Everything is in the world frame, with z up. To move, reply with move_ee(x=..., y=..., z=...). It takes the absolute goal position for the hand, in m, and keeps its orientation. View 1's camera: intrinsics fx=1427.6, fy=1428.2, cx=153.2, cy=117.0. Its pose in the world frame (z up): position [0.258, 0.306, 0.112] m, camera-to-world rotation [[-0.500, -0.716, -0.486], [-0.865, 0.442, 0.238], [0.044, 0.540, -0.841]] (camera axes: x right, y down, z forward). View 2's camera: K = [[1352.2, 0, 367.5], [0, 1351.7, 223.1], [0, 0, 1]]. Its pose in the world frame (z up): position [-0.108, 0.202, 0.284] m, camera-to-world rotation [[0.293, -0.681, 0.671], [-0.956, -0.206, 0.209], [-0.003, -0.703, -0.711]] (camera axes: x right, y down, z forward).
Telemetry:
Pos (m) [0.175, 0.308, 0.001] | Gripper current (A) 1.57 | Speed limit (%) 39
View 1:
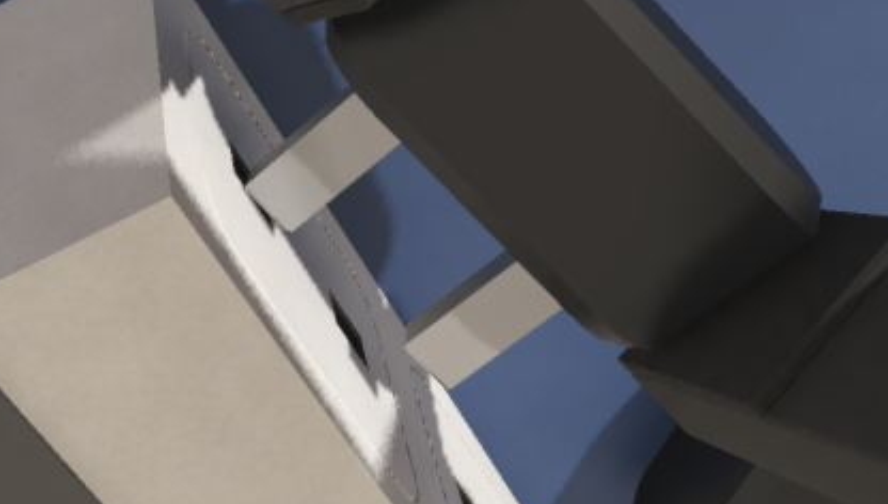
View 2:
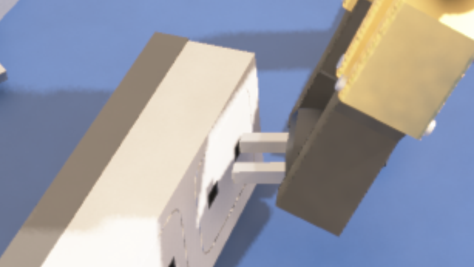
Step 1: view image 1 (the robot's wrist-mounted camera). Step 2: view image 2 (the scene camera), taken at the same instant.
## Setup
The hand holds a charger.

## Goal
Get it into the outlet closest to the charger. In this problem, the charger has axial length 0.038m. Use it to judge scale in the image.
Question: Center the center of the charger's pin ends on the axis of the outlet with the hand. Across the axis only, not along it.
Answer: move_ee(x=0.175, y=0.308, z=-0.005)
